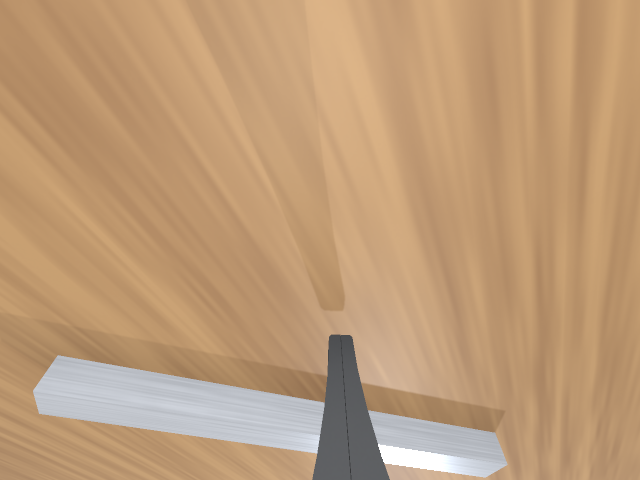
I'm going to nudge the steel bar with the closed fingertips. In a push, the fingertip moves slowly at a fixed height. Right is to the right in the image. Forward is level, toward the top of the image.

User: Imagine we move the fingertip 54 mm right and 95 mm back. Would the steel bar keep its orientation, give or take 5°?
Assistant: No.

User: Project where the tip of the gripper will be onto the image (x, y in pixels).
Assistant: (439, 454)

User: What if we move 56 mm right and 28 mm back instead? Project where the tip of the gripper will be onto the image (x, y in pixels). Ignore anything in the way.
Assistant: (481, 381)

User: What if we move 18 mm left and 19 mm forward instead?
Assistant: (282, 299)
